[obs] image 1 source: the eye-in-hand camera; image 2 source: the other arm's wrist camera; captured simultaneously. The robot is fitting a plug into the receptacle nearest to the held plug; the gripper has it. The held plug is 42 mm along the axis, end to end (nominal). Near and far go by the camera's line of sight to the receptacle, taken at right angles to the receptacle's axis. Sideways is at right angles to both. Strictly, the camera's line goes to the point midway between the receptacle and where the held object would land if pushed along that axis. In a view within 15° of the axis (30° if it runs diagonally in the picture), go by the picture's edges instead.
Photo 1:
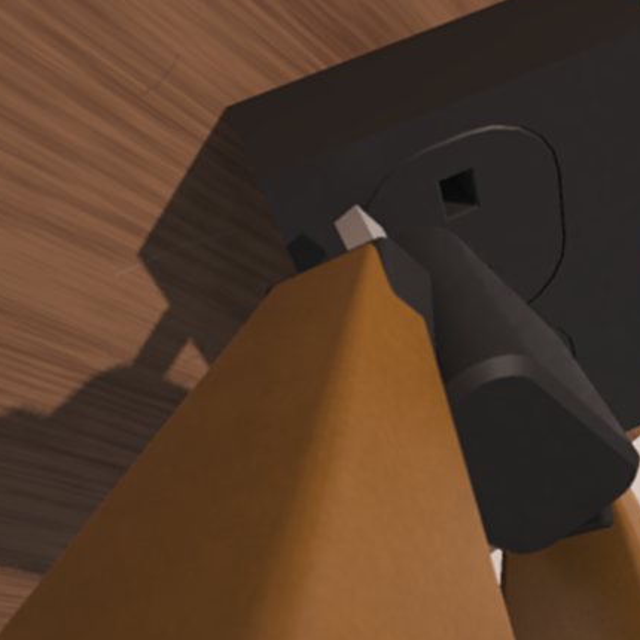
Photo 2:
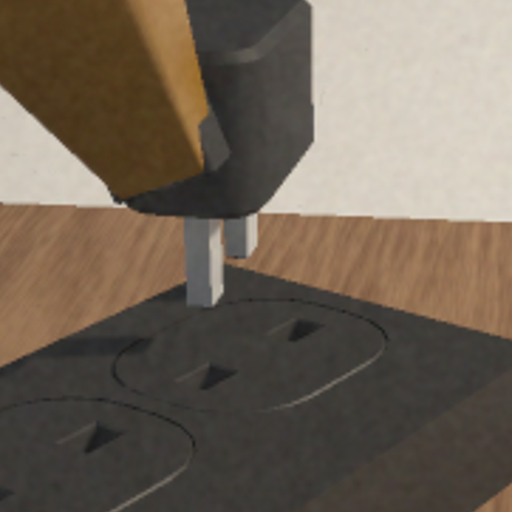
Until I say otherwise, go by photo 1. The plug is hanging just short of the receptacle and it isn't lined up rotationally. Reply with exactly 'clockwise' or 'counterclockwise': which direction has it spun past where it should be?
counterclockwise

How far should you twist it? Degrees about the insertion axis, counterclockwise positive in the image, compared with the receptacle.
-24

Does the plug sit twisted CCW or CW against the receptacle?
It sits twisted 24° CCW.

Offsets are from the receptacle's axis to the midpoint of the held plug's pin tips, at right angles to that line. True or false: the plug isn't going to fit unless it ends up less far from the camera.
False

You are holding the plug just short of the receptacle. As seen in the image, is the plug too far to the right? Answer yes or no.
No

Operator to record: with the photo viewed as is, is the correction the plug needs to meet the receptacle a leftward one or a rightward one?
Rightward

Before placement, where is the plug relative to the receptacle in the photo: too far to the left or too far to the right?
It's too far to the left.
